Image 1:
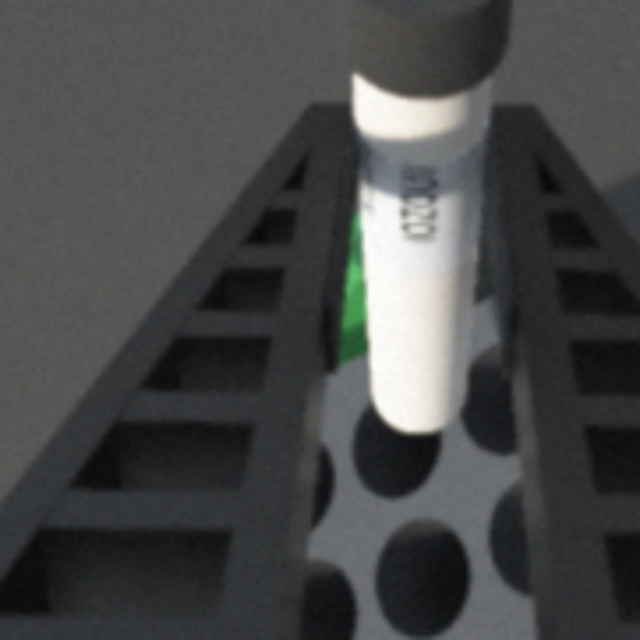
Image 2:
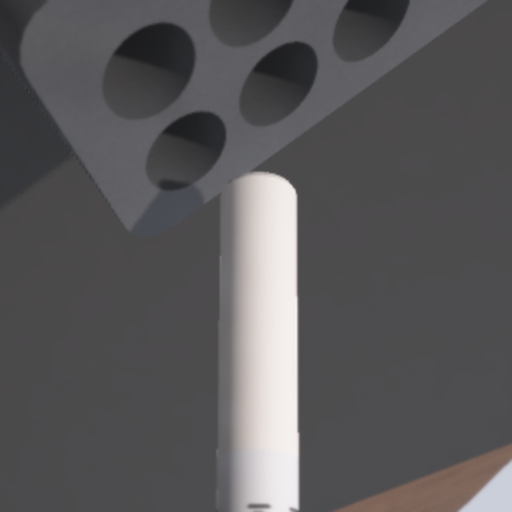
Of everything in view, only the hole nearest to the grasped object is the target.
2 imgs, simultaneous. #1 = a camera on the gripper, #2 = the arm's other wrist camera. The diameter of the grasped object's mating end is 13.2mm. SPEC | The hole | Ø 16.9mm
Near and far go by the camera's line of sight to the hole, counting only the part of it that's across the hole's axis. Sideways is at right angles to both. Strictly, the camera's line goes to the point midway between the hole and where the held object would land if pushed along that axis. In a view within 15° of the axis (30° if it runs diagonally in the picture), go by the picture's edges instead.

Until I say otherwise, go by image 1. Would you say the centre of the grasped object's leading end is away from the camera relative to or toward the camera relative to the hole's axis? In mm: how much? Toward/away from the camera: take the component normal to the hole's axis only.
5.1 mm away
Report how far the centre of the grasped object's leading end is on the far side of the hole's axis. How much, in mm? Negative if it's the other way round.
5.1
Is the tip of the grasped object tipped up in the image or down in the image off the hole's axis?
Down
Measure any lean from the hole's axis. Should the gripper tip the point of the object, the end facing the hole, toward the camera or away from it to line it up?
Toward the camera
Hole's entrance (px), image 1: (506, 397)
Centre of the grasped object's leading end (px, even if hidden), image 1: (419, 389)
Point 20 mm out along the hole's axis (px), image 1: (435, 373)
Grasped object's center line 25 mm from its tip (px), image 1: (420, 314)
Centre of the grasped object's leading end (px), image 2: (258, 190)
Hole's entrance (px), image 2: (186, 152)
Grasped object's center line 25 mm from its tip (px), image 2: (258, 324)
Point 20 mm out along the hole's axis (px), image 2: (245, 227)
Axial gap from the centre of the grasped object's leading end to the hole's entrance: 15.0 mm
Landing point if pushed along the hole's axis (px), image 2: (213, 135)
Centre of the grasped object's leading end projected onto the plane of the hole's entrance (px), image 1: (473, 407)
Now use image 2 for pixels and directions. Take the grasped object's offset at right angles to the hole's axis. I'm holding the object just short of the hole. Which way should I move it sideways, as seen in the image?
Left.
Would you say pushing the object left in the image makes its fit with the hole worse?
No
